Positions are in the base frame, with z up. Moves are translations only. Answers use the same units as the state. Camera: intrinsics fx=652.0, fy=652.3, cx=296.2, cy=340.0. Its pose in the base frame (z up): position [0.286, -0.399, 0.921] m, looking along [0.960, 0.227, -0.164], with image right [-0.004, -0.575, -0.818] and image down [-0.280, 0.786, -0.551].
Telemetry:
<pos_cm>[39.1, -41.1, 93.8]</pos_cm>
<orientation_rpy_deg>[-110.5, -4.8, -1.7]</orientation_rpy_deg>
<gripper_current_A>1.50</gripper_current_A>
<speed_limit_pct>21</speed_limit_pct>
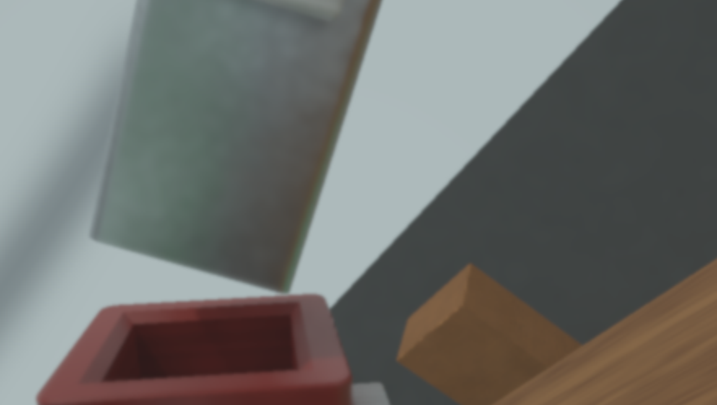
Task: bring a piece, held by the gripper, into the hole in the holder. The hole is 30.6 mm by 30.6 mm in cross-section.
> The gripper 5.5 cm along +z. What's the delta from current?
[0.0, 0.0, 5.5]
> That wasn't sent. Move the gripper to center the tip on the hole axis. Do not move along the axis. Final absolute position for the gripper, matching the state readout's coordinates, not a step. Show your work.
Now at [39.1, -41.1, 93.8]
Move by [-0.1, 0.0, 0.0]
x: 39.1 - 0.1 = 39.0
y: -41.1 + 0.0 = -41.1
z: 93.8 + 0.0 = 93.8
=> [39.0, -41.1, 93.8]
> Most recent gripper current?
1.50 A
